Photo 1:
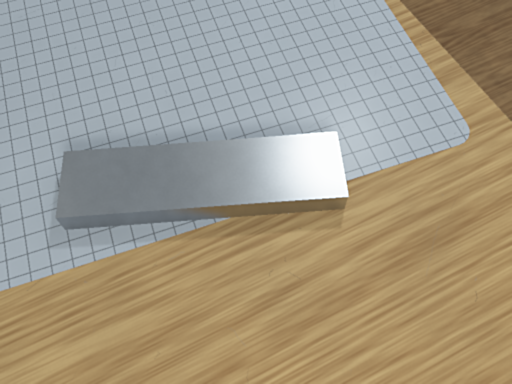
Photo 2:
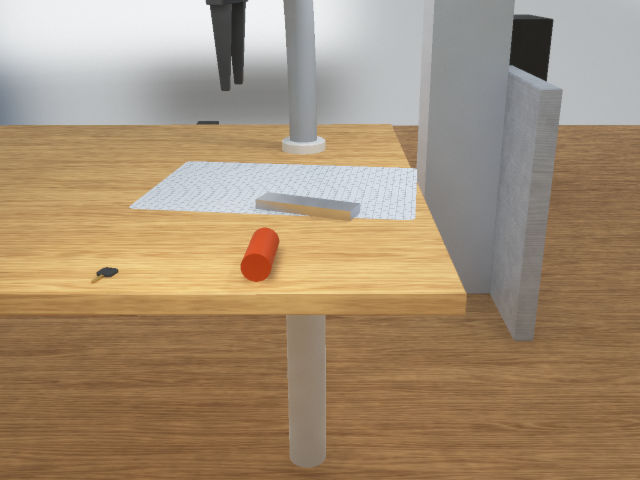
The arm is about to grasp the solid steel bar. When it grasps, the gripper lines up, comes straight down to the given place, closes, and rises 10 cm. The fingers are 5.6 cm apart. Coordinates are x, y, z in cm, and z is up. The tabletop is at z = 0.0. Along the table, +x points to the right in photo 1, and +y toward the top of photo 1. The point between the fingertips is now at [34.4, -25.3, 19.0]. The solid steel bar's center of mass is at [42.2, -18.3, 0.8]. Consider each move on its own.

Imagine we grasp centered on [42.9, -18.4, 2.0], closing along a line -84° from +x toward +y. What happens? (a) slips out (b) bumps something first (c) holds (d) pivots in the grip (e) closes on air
e

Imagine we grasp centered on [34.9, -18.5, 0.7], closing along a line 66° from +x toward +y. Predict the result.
It slips out as the fingers close.

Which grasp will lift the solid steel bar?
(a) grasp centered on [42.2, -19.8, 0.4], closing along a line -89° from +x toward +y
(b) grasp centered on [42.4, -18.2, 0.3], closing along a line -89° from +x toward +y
(b)

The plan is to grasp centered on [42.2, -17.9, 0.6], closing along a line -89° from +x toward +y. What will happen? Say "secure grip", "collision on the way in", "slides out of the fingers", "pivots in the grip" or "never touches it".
secure grip

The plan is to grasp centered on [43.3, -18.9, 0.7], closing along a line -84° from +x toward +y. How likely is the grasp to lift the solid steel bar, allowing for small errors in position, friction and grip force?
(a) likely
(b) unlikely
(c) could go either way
c

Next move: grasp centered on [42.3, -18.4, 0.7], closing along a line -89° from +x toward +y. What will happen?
It's held firmly, and lifts cleanly.

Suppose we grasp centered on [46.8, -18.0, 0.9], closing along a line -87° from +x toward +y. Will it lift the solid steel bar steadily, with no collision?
No

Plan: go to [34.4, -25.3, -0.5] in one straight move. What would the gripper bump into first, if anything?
The table

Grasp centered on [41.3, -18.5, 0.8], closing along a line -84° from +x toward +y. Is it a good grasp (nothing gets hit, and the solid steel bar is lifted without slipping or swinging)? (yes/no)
yes
